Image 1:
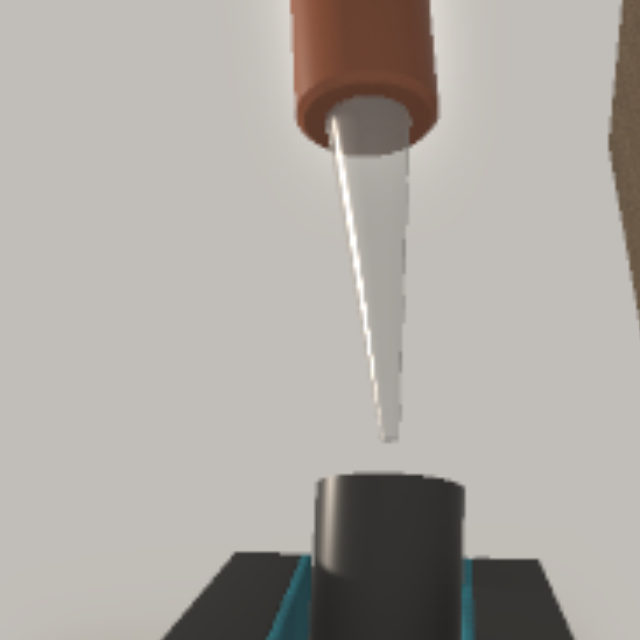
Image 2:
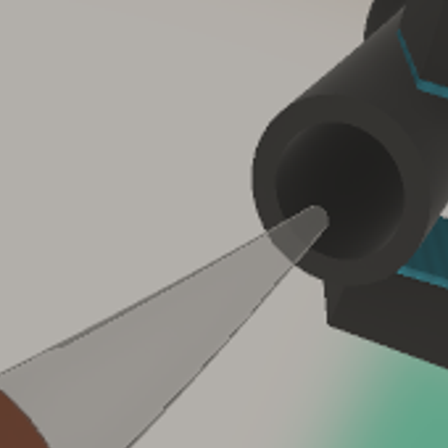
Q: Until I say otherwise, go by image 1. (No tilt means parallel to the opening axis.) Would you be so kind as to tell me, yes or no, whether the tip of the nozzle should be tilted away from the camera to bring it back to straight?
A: Yes

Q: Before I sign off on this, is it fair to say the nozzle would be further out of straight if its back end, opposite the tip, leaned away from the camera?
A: Yes

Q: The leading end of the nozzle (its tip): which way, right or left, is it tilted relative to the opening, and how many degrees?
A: Right, 6°
